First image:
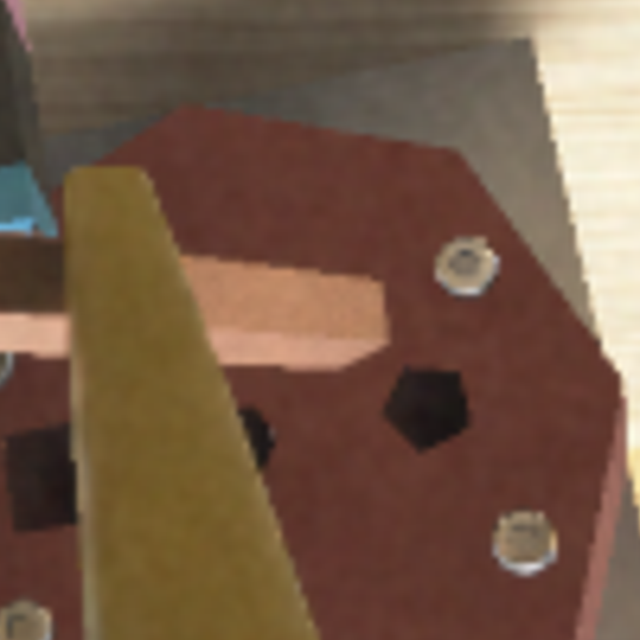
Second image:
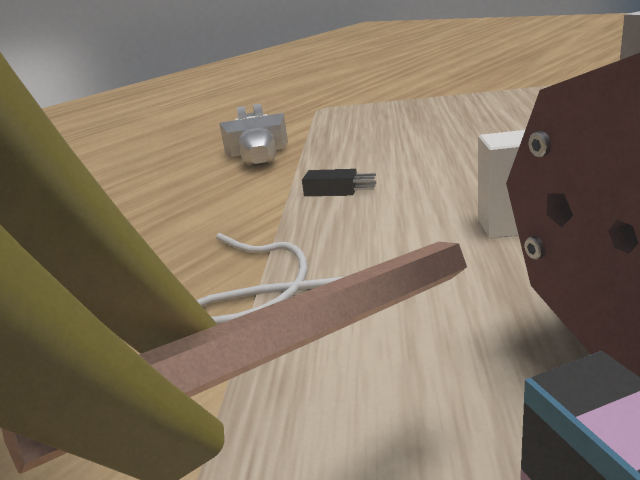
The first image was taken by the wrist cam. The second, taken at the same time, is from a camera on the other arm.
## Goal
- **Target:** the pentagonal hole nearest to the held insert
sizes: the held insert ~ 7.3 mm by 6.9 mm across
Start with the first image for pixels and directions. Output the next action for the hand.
Tilt the held insert's back end 17° right and 11° up in the image, pivoting on its tip. Roll it 6° counterclockwise, as seen from its back end. Shift the held insert 3.8 mm right. Then slide it straight in.
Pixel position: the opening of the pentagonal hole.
(427, 406)
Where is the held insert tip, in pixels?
(346, 317)
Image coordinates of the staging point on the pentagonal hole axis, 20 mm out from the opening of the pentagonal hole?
(408, 346)
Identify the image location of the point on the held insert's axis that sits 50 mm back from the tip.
(15, 287)
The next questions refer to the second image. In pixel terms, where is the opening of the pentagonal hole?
(558, 209)
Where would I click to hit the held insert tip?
(450, 258)
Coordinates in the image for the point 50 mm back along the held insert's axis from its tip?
(217, 355)
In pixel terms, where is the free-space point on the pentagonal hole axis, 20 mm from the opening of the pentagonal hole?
(476, 235)
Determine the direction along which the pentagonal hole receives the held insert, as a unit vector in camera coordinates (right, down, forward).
[0.91, -0.27, 0.31]
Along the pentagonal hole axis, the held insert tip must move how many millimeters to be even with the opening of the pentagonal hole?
28.5 mm
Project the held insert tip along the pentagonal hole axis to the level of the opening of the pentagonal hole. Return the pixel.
(572, 218)
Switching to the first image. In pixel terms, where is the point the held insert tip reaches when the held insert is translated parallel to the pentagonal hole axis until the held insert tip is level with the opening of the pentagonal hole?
(381, 406)
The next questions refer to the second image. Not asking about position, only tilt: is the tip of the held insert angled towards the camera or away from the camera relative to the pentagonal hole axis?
away
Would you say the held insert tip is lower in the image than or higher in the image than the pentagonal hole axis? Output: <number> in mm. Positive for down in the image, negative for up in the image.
+2.6
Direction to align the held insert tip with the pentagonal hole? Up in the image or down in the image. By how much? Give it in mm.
up, 2.6 mm
